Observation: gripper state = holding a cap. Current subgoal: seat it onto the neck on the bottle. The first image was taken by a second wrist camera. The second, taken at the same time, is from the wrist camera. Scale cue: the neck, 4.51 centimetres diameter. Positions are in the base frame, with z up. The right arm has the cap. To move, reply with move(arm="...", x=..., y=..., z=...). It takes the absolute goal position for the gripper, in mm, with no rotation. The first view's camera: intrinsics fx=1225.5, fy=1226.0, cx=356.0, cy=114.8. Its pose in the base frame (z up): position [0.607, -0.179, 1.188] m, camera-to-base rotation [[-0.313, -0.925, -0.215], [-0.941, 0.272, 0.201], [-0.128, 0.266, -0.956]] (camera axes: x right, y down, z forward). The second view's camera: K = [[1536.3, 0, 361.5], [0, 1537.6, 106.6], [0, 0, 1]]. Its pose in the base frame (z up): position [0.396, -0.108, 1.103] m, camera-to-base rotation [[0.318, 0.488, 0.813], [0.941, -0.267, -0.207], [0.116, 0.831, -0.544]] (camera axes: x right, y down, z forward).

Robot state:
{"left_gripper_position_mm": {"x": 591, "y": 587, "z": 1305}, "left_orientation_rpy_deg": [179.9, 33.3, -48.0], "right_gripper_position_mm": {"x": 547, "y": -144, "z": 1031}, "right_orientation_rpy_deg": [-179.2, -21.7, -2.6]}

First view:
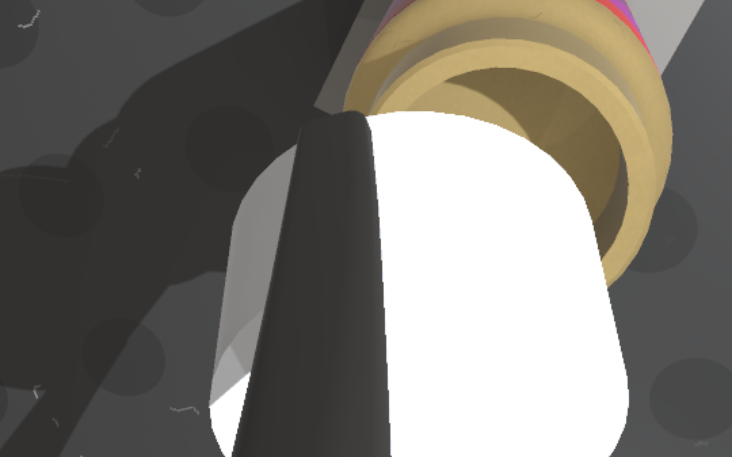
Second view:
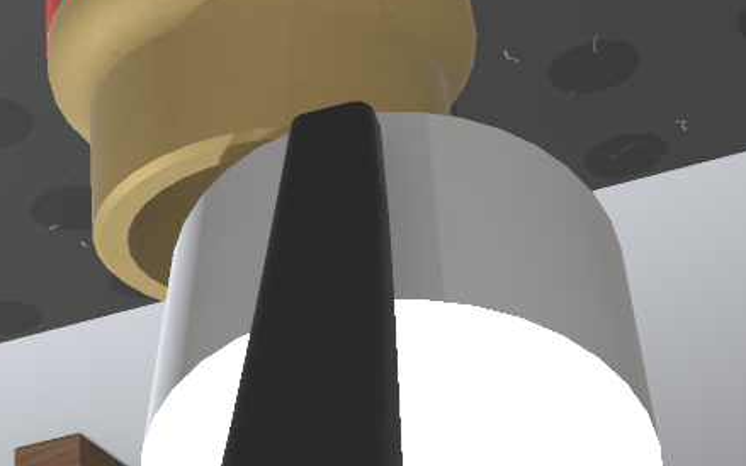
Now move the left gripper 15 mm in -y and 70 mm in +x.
move(arm="left", x=661, y=572, z=1305)
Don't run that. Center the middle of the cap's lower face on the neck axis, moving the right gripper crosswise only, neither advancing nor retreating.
move(arm="right", x=549, y=-158, z=1031)
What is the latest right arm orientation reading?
[-179.2, -21.7, -2.6]
